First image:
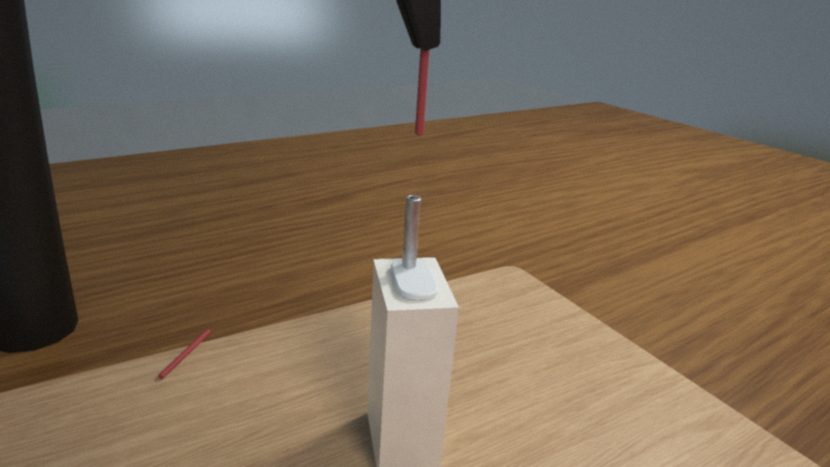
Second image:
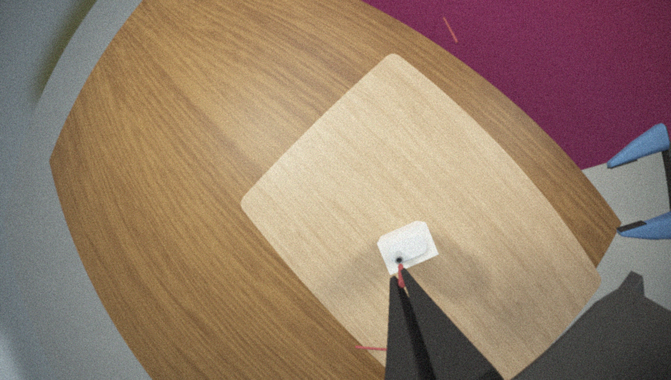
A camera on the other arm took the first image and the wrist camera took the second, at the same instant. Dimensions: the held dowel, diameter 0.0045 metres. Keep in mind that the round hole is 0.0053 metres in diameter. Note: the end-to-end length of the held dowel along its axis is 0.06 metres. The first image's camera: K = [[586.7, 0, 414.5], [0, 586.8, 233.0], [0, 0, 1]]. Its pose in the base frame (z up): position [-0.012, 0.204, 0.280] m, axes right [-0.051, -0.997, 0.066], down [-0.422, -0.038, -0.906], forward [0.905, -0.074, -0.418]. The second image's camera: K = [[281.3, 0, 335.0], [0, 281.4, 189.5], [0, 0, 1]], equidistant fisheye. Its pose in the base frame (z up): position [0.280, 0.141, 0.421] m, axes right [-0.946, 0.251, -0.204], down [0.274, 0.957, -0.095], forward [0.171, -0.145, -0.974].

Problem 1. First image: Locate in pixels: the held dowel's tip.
(419, 134)
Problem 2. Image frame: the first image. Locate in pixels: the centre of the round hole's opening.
(413, 197)
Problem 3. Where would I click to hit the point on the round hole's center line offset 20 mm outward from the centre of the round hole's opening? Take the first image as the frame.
(416, 162)
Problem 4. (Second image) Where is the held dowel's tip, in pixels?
(400, 266)
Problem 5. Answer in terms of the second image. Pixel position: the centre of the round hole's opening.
(399, 260)
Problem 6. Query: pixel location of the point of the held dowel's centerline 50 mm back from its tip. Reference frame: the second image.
(402, 280)
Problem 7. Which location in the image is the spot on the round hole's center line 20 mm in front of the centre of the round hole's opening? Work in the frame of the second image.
(399, 263)
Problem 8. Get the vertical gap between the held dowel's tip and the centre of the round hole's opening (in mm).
35 mm
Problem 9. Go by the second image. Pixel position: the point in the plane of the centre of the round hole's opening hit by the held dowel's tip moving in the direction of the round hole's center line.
(399, 259)
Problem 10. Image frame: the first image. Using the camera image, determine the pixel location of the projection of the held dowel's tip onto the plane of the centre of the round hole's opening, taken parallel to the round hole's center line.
(414, 197)
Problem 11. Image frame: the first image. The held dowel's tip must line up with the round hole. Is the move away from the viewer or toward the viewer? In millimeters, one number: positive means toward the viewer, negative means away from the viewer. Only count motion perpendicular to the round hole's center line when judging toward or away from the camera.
0
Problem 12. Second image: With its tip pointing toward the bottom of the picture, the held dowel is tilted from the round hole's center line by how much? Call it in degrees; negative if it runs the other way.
0
